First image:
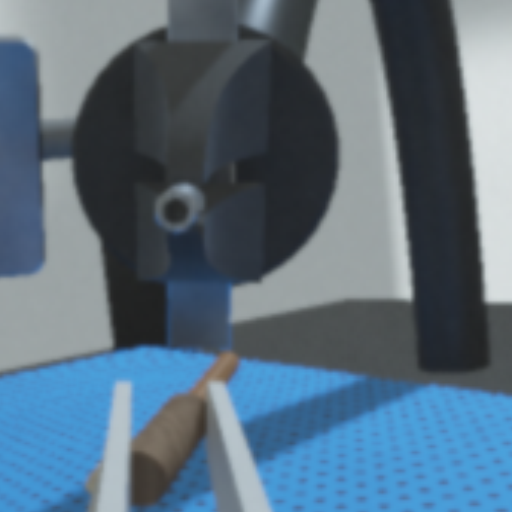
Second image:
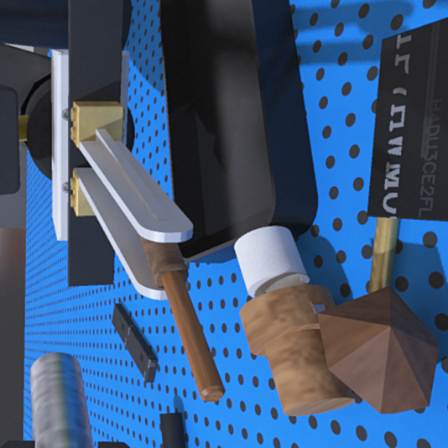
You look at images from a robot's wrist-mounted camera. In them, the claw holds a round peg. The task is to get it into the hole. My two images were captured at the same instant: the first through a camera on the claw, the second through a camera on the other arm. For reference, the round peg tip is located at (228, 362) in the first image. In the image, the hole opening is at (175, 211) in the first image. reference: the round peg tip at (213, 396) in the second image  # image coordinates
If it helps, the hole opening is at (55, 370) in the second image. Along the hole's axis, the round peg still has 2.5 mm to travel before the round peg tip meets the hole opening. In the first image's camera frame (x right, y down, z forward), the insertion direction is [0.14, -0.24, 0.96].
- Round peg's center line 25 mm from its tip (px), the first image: (198, 402)
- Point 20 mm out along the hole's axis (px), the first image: (164, 223)
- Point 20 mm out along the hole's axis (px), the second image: (48, 299)
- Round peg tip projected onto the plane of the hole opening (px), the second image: (218, 406)
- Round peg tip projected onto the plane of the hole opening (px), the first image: (229, 359)
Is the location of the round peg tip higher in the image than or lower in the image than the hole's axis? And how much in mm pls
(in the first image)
Lower, 29.9 mm
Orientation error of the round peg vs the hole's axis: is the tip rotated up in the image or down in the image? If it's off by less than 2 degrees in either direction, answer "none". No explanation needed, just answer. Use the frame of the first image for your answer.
none
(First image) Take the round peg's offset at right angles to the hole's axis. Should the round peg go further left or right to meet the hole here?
left
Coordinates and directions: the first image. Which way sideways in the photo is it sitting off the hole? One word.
right
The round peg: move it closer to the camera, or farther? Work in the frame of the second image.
Closer
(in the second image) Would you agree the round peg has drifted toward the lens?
No
